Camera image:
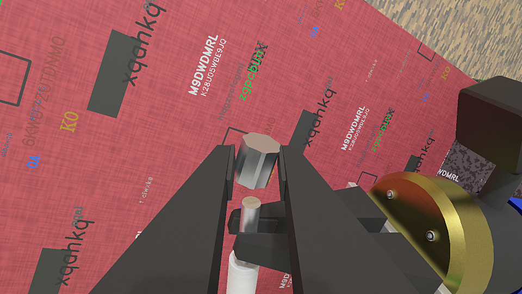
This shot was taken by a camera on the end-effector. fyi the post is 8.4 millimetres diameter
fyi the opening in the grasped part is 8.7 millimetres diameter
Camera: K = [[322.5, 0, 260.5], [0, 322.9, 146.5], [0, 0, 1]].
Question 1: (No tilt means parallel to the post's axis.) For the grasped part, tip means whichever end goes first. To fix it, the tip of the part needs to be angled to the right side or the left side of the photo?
It needs to be angled to the right side.

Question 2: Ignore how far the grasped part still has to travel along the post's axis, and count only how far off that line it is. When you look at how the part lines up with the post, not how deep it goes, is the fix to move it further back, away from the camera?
Yes

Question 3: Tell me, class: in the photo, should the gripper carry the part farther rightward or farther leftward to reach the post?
It should carry it farther rightward.

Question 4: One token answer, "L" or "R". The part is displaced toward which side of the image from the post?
L
